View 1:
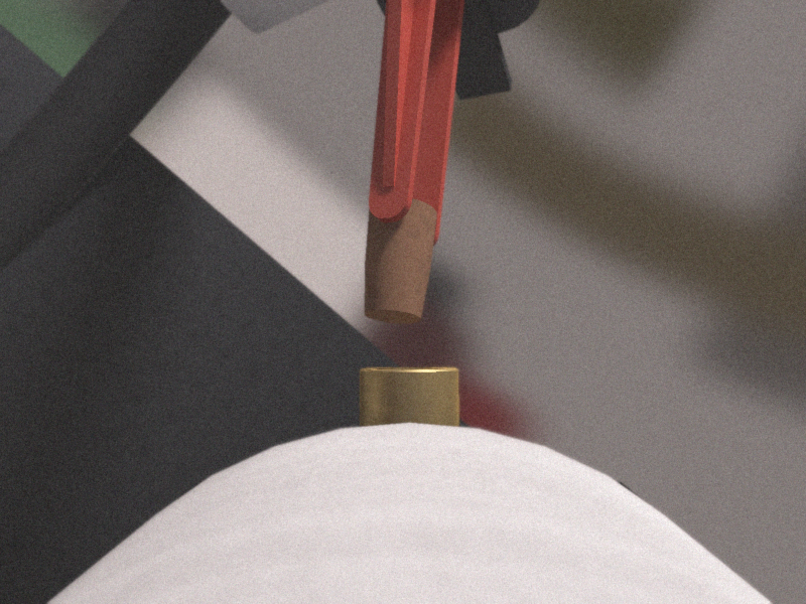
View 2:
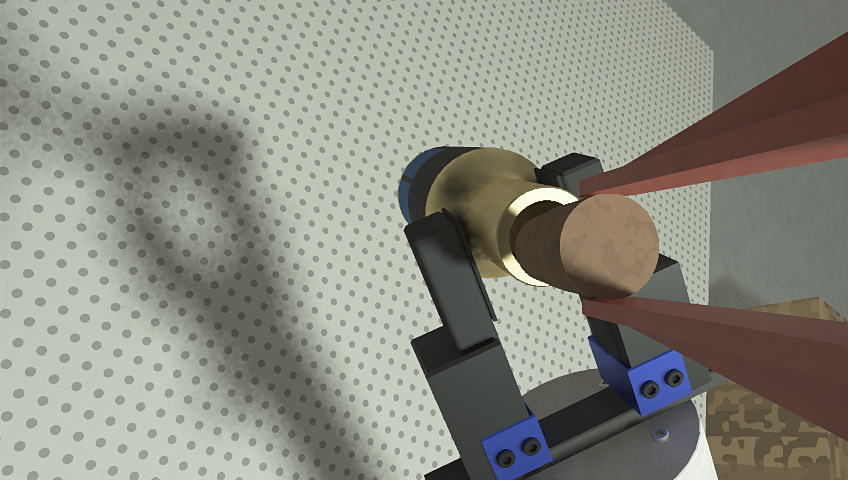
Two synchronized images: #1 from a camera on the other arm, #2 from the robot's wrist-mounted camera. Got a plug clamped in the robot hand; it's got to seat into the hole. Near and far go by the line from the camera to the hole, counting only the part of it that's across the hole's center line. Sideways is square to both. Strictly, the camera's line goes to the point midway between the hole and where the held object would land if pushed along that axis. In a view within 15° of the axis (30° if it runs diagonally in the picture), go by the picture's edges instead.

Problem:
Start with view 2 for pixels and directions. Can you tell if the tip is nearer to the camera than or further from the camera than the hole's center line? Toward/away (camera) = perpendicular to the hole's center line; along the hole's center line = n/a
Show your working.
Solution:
View 2: tip at [547, 248], hole at [545, 237]
View 1: tip at [392, 317], hole at [409, 368]
Let g be the gap along the axis, d the offset away from view 2's camera, and s the offset downward in view 2
s ≈ 2.1 mm
In view 2 it looks 1.2 mm out along the axis: 0.38 g + 0.93 d - 0.02 s = 1.2
In view 1 it looks 12.7 mm out along the axis: 1.0 g - 0.02 d - 0.02 s = 12.7
Solving: g = 12.7 mm, d = -3.8 mm
Answer: Nearer
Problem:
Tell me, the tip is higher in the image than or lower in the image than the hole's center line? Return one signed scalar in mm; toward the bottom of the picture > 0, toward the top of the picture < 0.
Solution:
2.1
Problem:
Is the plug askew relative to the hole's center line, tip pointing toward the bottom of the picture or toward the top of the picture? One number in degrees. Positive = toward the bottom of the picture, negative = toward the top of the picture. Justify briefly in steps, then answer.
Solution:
Tip at [547, 248]
20 mm back along its center line: [588, 247]
If it were straight, that would be at [586, 267]
The difference has a component of 19.1 px toward the top of the picture
At about 5.56 px/mm, that's 19.1 / 5.56 = 3.4 mm
Its back end leans asin(3.4 / 20) = 10° that way, so its tip points toward the bottom of the picture
Answer: 10
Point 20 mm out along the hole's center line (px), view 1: [408, 287]
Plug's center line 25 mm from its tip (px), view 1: [401, 224]
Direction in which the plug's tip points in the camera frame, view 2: [-0.18, 0.02, 0.98]
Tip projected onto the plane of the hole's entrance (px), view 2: [527, 239]
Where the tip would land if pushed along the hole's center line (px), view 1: [392, 368]
